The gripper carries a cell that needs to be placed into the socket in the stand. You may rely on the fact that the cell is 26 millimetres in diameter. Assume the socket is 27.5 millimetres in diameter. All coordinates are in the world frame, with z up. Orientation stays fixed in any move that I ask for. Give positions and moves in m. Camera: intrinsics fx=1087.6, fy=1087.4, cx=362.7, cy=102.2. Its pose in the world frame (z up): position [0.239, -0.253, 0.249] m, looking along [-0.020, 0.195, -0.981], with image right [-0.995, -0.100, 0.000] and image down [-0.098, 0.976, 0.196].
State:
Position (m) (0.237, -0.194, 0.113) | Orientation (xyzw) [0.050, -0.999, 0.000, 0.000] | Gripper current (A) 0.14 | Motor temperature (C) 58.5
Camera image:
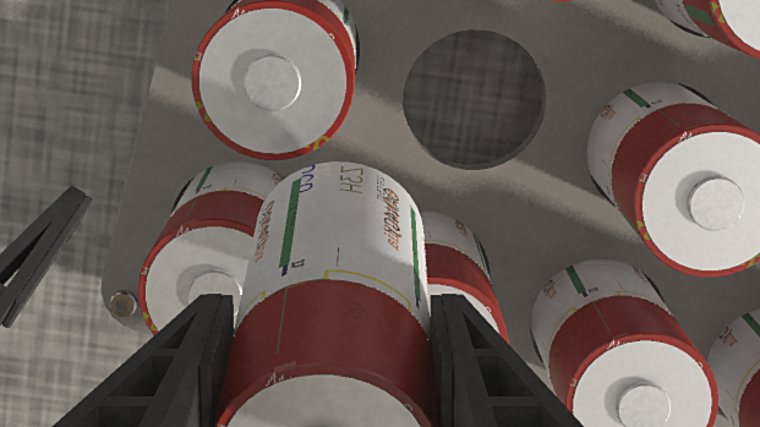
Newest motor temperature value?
58.5 C
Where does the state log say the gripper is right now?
(0.237, -0.194, 0.113)
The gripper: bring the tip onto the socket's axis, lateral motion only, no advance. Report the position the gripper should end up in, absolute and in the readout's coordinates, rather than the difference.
(0.213, -0.209, 0.113)
